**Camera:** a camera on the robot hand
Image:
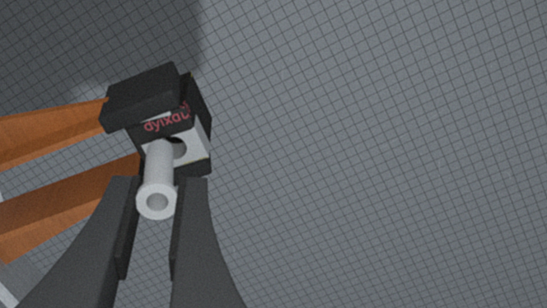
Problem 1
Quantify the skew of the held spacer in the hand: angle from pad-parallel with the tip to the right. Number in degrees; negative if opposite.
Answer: -6.3
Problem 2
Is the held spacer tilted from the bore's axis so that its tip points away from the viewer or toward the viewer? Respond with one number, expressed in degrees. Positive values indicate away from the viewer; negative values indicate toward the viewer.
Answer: +7.6
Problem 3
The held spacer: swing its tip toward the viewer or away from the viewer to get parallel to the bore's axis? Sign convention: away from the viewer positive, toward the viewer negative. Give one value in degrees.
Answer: -7.6
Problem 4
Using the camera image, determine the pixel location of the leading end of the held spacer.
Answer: (160, 151)
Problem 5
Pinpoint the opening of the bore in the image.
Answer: (172, 147)
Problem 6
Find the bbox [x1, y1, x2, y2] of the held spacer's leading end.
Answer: [146, 139, 173, 163]
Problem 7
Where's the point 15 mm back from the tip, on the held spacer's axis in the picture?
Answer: (158, 174)
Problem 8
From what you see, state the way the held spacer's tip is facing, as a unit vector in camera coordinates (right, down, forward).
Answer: [-0.08, -0.44, 0.89]
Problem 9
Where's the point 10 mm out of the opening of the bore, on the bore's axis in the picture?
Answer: (169, 165)
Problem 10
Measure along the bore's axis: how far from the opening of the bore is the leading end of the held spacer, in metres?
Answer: 0.003 m
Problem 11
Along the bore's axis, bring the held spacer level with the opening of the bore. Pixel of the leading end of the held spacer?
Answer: (161, 146)
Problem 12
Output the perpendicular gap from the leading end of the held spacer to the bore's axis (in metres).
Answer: 0.004 m
